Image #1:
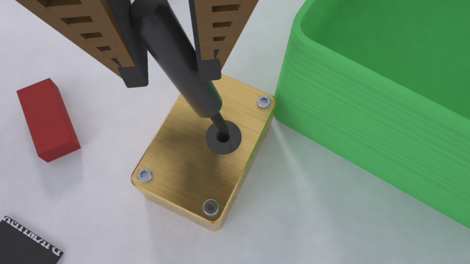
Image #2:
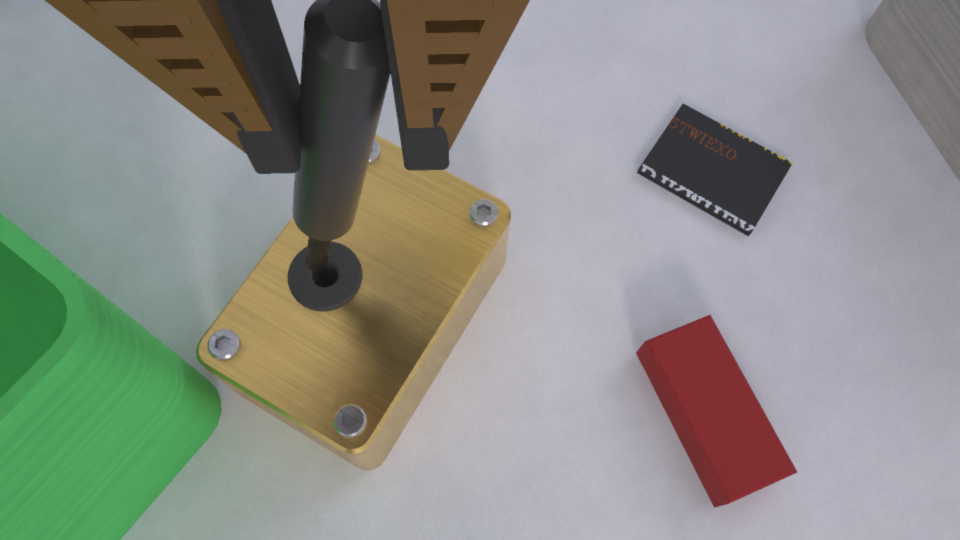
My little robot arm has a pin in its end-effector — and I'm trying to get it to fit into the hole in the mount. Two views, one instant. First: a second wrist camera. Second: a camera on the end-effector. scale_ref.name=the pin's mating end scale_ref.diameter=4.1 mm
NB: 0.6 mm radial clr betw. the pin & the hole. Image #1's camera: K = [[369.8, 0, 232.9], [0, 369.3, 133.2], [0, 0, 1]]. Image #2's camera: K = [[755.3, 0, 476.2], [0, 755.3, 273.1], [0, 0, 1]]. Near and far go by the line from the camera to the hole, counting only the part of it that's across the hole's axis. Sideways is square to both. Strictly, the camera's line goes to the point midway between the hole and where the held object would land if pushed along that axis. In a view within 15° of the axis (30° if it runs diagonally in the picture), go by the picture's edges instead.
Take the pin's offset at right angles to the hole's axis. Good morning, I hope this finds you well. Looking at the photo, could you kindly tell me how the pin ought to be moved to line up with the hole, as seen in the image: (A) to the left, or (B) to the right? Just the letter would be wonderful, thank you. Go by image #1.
A
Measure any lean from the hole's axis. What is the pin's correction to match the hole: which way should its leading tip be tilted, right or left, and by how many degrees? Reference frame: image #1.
Left, 13 degrees
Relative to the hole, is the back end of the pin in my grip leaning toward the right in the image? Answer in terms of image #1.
No
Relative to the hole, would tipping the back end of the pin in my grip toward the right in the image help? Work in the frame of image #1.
Yes
